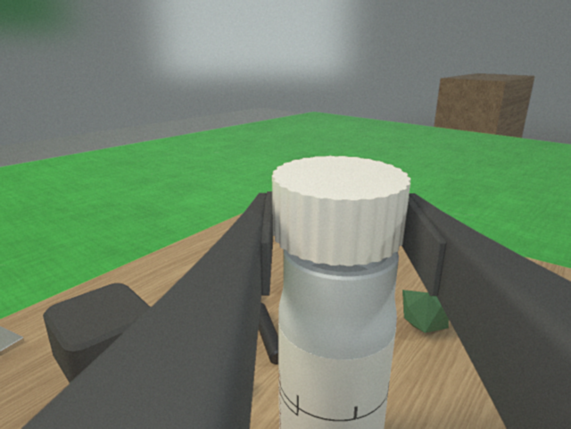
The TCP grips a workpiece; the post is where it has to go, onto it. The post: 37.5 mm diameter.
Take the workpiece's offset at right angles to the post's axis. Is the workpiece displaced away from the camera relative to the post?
Yes

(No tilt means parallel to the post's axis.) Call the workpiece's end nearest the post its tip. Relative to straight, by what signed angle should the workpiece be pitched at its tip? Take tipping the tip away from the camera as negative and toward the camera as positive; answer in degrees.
+2°

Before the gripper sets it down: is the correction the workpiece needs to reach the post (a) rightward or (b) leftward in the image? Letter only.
a

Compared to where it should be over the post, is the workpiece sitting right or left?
left
